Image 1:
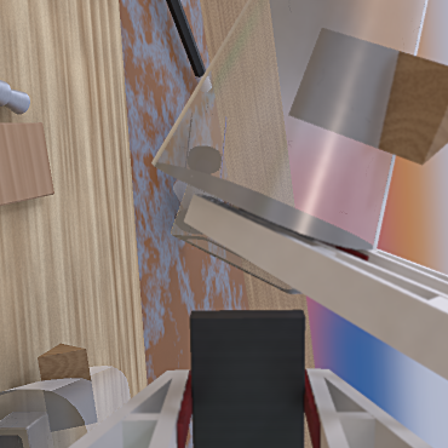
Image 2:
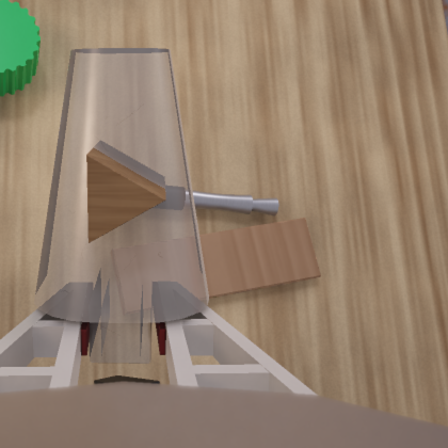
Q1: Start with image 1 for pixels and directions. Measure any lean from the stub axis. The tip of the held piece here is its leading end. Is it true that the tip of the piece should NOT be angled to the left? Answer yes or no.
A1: yes

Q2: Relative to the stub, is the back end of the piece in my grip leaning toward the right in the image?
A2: Yes

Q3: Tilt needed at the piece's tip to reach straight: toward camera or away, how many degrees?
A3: Toward, 2°

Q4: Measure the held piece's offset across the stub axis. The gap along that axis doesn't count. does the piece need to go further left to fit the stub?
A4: no

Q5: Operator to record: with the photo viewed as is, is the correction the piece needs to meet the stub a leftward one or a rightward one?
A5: Rightward

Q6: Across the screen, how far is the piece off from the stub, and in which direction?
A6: 1 mm to the left

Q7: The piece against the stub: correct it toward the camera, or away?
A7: toward the camera
